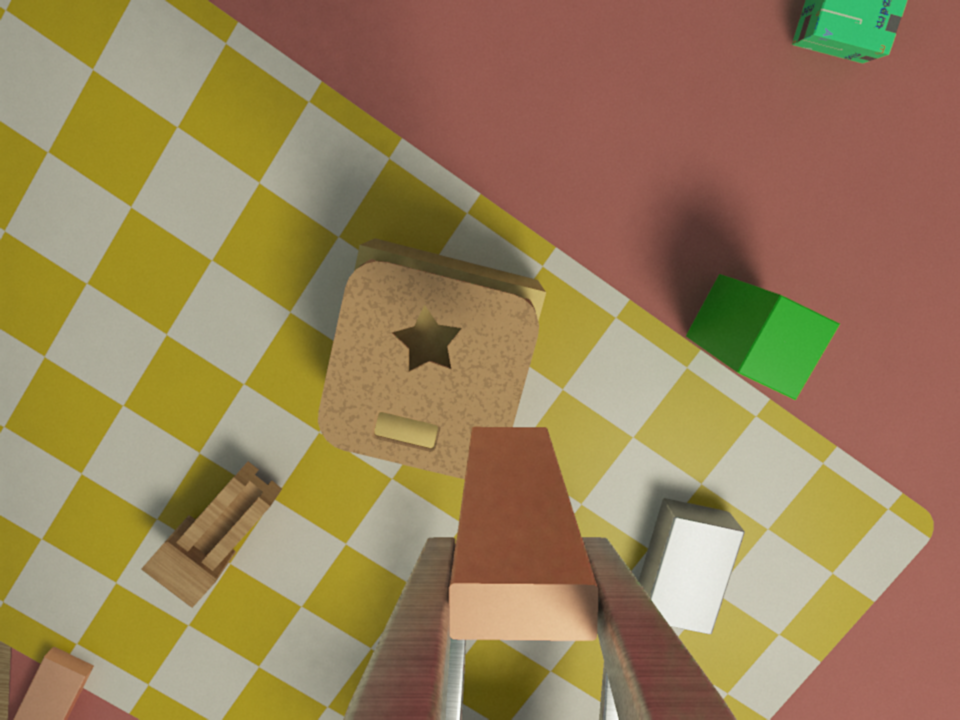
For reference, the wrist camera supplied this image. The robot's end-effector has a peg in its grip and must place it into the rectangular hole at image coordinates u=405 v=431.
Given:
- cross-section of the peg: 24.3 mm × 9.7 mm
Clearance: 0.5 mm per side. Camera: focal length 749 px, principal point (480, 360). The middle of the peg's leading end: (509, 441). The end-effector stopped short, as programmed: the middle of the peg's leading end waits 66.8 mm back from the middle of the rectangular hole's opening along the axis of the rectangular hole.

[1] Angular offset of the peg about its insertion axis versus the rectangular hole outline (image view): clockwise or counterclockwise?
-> counterclockwise

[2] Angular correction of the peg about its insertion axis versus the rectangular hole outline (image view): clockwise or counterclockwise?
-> clockwise

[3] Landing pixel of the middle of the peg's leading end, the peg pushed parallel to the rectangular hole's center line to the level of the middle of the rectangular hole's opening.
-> (503, 388)

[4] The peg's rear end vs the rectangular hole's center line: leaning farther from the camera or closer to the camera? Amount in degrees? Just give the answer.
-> 5° closer

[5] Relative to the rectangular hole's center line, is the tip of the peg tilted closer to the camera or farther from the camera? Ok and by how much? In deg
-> 5° farther

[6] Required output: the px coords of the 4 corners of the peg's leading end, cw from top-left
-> (471, 426), (547, 427), (547, 456), (471, 456)

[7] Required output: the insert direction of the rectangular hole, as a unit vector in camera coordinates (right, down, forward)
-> [0.00, -0.22, 0.98]

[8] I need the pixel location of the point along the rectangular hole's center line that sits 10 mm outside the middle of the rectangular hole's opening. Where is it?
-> (403, 438)

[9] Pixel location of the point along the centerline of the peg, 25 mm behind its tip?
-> (511, 462)

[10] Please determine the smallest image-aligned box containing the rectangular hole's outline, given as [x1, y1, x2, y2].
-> [373, 411, 438, 450]

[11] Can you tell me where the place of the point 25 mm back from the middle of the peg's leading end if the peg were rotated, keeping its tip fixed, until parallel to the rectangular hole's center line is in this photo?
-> (513, 470)

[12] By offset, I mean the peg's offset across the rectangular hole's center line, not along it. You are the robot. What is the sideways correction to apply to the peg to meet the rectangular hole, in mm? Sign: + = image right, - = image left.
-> -37.5 mm

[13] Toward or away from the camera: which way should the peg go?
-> Away from the camera

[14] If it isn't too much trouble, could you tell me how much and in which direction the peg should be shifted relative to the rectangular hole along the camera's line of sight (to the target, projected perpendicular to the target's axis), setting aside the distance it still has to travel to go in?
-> 22.9 mm away from the camera

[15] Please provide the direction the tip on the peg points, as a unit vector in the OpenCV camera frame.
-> [0.02, -0.13, 0.99]
